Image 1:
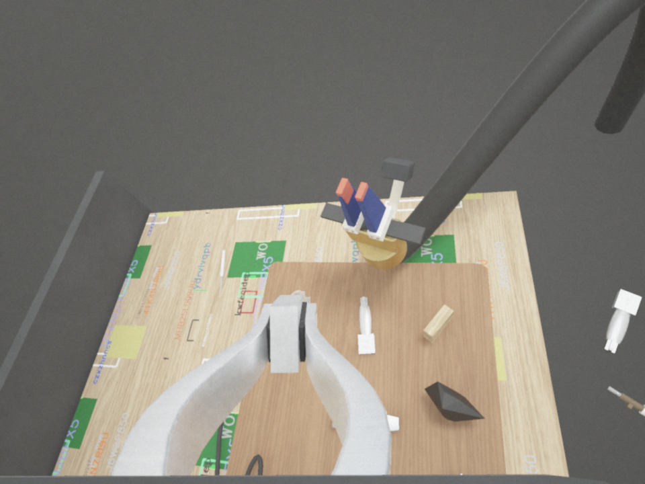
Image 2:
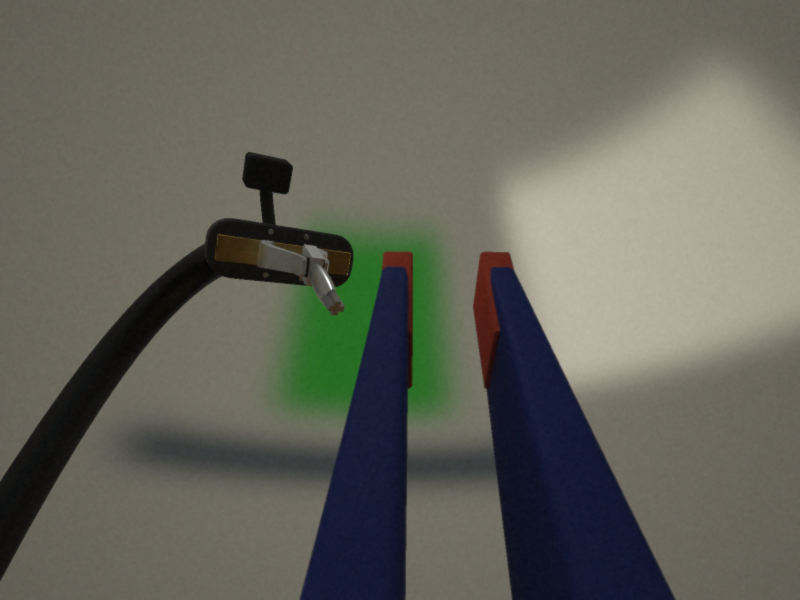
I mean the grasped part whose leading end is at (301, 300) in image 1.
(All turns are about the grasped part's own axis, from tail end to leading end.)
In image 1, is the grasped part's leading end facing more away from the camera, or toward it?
away
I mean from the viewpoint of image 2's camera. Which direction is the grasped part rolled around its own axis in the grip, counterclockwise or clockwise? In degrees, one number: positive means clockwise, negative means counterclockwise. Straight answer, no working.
0
